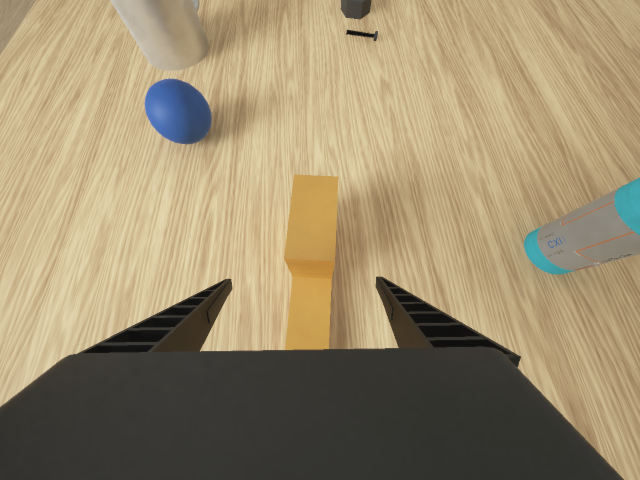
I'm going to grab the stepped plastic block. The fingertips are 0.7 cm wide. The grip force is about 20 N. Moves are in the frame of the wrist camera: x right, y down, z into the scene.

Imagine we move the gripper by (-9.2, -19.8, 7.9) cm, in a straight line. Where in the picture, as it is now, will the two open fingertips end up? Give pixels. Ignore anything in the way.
(164, 60) and (259, 58)

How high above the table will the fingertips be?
6.4 cm

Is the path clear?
No

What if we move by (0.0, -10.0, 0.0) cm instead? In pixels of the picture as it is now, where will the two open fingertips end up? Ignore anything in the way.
(232, 124) and (375, 122)

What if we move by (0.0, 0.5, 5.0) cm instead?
(253, 278) and (361, 276)
